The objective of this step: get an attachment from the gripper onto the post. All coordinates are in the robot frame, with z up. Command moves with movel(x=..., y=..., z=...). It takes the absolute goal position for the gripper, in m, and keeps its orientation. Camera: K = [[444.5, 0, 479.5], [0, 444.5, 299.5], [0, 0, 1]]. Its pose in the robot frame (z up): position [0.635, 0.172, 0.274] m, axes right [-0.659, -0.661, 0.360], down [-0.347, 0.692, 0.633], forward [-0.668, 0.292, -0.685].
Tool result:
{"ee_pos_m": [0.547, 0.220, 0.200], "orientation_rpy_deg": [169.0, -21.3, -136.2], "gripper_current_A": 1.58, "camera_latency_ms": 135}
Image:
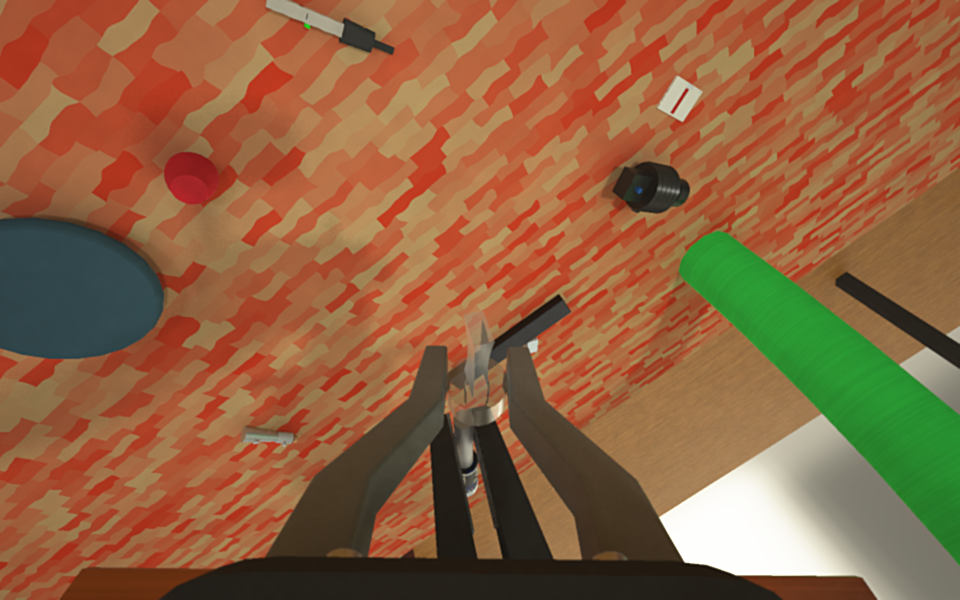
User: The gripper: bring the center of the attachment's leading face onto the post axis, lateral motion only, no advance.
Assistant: movel(x=0.550, y=0.223, z=0.199)
